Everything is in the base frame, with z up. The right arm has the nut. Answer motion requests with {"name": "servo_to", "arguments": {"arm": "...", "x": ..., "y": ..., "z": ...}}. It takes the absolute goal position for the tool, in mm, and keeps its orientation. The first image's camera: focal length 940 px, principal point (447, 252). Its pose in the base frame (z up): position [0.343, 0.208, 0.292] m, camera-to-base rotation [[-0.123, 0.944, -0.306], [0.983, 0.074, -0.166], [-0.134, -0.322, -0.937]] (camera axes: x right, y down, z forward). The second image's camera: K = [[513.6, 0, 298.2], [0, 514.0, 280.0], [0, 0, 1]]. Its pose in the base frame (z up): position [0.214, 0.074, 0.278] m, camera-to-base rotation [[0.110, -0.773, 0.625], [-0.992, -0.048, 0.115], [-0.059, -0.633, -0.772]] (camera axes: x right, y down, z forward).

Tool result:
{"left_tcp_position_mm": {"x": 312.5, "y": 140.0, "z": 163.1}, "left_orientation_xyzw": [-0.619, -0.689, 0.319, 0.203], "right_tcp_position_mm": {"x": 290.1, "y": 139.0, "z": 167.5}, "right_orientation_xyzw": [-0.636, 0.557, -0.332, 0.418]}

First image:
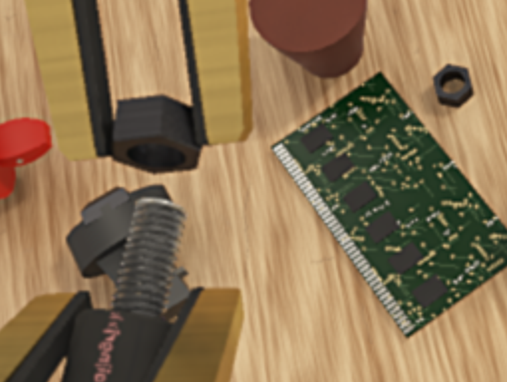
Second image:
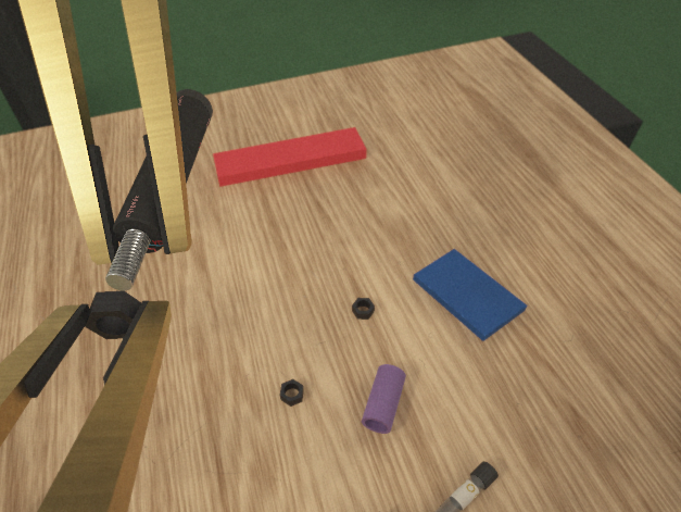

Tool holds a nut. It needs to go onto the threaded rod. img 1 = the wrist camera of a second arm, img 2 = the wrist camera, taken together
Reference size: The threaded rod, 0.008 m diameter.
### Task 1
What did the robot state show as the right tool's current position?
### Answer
{"x": 290.1, "y": 139.0, "z": 167.5}
